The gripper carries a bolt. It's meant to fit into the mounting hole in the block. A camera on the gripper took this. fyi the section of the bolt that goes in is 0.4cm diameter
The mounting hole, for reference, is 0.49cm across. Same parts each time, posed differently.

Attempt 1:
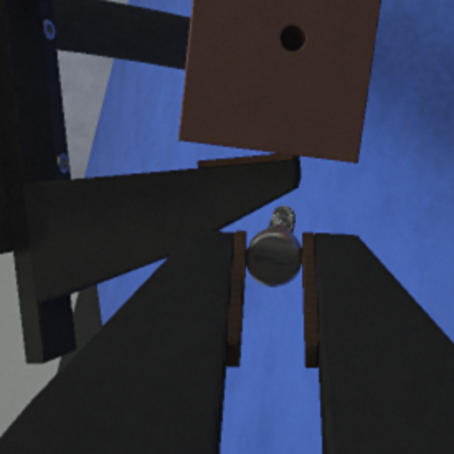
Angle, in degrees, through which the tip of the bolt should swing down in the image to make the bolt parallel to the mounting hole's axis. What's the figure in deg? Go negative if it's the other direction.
4

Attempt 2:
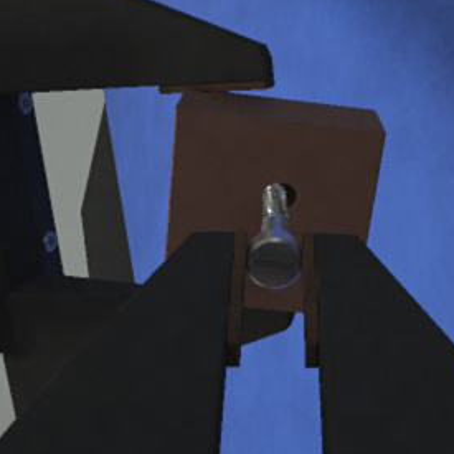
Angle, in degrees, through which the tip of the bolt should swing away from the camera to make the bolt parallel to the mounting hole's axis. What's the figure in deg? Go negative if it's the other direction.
2

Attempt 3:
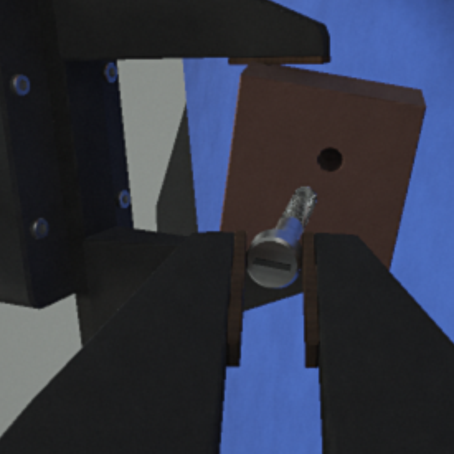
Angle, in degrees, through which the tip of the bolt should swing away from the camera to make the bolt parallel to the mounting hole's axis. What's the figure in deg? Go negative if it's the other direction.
2
